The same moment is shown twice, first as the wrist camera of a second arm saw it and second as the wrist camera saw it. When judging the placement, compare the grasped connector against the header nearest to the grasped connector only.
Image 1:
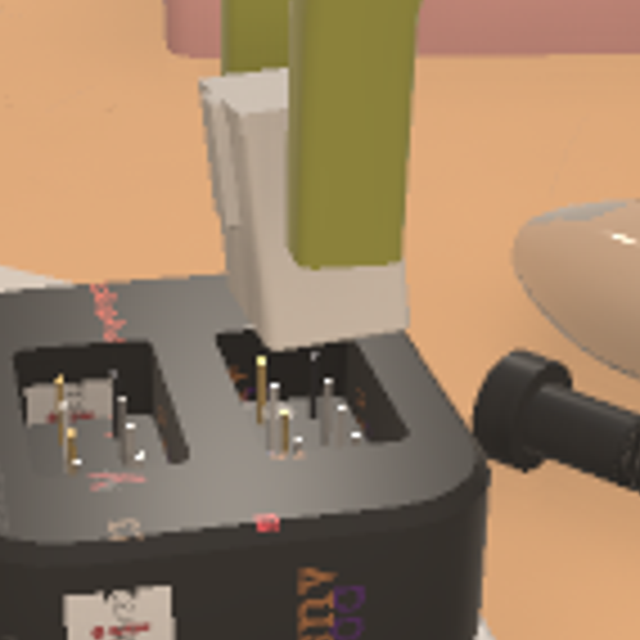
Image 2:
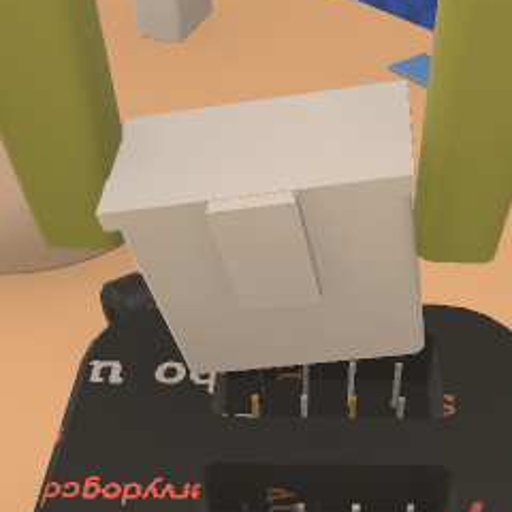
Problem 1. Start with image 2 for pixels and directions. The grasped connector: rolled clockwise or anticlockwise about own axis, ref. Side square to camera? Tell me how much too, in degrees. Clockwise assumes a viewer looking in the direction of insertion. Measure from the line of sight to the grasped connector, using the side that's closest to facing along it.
14 degrees clockwise
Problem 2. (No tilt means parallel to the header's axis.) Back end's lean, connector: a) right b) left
b
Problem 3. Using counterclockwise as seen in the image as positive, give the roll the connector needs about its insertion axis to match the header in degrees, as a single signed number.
2
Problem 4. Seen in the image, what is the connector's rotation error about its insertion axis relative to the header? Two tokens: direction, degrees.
clockwise 2
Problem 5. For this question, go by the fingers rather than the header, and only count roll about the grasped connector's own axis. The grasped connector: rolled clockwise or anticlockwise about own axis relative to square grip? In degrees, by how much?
0 degrees
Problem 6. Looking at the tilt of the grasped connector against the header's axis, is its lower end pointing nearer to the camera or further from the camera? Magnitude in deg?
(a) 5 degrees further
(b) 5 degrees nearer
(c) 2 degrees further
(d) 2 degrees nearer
a
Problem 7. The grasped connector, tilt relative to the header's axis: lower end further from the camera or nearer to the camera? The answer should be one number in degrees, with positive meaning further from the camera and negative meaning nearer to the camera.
+5
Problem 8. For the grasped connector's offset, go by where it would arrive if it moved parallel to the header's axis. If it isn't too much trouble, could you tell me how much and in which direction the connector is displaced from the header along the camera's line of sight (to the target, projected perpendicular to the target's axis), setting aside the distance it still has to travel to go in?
1.3 mm away from the camera
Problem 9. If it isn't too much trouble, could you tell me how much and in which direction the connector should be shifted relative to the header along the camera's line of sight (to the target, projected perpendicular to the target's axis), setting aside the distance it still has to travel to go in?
1.3 mm toward the camera
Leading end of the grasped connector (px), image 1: [314, 308]
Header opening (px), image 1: [307, 383]
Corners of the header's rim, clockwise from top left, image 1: [211, 332], [344, 321], [414, 439], [263, 455]
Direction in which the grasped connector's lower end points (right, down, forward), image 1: [0.11, 0.96, 0.28]
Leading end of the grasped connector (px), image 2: [307, 318]
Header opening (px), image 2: [328, 371]
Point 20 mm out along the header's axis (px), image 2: [332, 235]
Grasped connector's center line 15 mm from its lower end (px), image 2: [278, 216]
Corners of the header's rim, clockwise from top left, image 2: [222, 327], [435, 331], [446, 419], [209, 416]
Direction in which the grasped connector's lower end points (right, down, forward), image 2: [0.15, 0.59, 0.79]
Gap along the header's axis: 7.4 mm
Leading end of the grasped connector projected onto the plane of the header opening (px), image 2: [307, 363]
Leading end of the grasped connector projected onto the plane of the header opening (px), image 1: [313, 370]
